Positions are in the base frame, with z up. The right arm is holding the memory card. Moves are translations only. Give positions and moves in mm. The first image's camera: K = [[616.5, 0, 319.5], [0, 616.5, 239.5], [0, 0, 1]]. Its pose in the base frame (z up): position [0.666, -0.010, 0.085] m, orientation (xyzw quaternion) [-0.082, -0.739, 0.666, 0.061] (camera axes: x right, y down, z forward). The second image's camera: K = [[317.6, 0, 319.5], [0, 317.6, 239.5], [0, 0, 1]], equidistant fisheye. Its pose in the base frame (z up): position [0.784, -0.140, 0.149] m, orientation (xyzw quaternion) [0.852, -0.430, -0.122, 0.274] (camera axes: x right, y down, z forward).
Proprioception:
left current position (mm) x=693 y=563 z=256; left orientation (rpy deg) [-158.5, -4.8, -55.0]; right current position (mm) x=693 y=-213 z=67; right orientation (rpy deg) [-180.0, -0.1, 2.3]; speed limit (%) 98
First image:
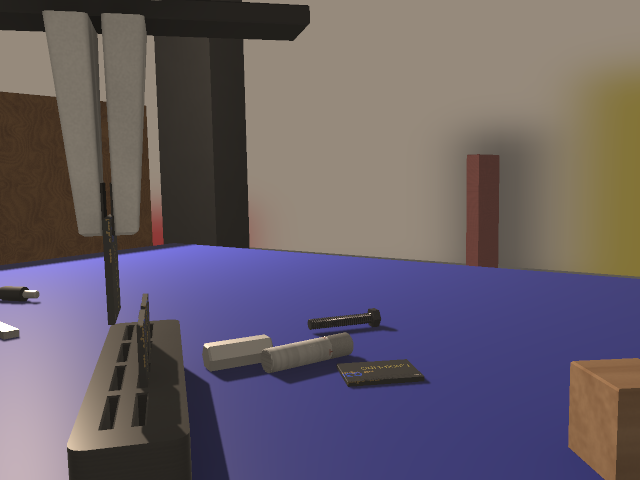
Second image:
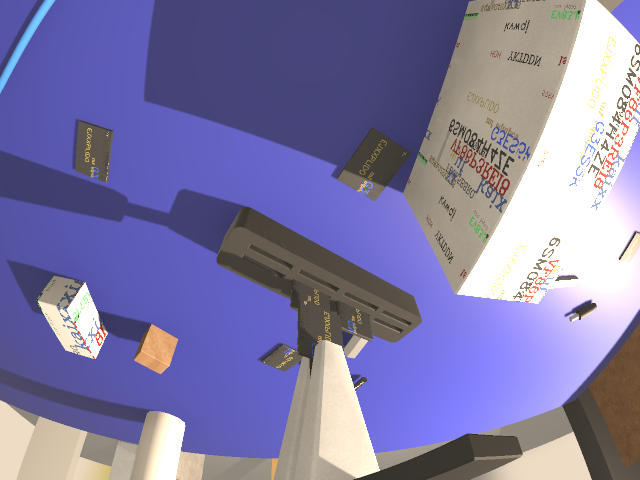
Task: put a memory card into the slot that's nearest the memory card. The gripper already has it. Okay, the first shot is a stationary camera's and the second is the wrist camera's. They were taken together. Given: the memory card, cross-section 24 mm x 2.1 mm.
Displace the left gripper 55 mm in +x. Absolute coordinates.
x=748 y=563 z=256
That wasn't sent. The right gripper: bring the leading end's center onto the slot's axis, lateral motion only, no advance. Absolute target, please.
x=693 y=-213 z=67
